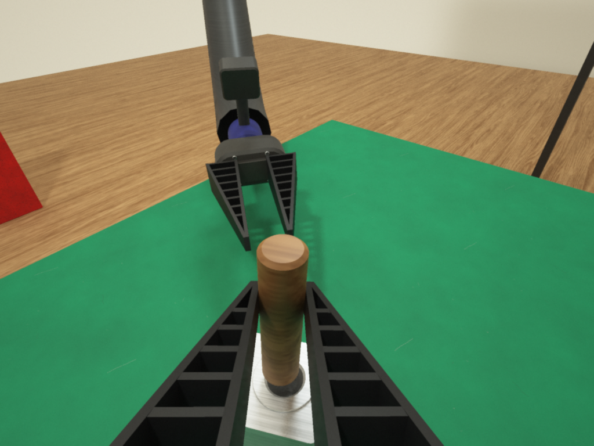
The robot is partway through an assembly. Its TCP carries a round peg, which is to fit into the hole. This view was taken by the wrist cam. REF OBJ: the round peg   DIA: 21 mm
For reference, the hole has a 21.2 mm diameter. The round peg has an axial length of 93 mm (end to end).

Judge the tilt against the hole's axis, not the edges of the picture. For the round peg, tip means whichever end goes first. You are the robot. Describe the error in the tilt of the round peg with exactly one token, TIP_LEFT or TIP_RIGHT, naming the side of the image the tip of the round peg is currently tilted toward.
TIP_LEFT

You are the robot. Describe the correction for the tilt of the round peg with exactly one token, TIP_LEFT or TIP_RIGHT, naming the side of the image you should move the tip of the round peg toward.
TIP_RIGHT

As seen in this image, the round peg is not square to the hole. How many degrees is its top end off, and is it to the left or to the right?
3 degrees, to the right

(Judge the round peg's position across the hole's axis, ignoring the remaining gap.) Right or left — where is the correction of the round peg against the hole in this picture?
Right

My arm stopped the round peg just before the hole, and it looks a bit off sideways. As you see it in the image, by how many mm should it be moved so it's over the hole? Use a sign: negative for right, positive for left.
-2.3 mm

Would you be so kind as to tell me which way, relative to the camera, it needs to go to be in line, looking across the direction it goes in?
Toward the camera
